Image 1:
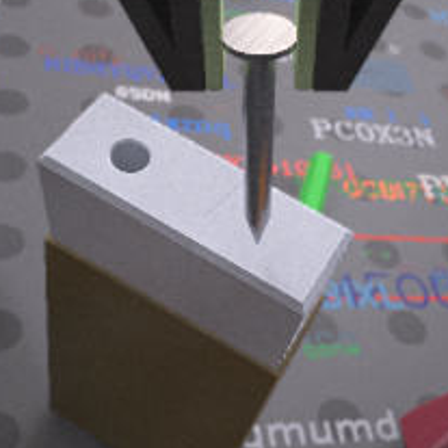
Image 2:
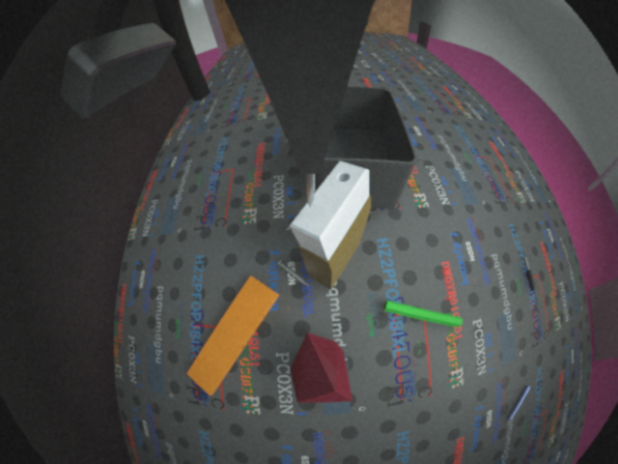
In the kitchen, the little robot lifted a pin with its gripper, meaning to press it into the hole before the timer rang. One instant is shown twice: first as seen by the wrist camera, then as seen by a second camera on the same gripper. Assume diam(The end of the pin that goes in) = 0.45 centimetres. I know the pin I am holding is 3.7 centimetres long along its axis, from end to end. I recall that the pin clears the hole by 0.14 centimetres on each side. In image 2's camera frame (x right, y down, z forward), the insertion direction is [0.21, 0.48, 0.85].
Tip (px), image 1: [257, 242]
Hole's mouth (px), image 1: [129, 155]
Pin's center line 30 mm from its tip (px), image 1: [258, 85]
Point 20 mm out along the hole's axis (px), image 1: [129, 70]
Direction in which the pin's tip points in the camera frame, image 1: [0.00, 0.60, 0.80]
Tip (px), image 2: [310, 207]
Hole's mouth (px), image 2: [343, 177]
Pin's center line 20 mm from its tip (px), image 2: [310, 177]
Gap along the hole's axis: 2 mm
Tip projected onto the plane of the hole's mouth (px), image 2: [311, 209]
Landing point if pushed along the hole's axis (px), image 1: [255, 250]
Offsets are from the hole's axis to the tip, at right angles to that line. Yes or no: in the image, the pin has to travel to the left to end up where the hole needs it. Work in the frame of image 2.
No
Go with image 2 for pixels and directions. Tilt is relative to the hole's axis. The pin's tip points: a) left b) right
a
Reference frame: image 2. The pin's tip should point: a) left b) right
b
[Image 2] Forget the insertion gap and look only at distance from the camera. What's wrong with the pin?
Too close to the camera.
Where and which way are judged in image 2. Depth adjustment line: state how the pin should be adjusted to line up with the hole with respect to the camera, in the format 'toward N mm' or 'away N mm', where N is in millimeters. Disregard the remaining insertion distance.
away 19 mm
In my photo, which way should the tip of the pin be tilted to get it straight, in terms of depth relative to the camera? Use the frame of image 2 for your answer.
Away from the camera
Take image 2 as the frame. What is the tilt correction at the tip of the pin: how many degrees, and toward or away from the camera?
6.6° away from the camera
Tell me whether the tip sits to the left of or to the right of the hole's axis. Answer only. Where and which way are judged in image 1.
Right
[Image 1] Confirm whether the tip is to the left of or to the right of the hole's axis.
Right
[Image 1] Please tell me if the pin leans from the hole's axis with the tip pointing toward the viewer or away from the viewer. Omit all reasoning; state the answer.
Toward
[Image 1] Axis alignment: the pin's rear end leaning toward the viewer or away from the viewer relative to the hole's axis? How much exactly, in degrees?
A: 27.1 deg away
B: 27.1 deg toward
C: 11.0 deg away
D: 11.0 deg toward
C
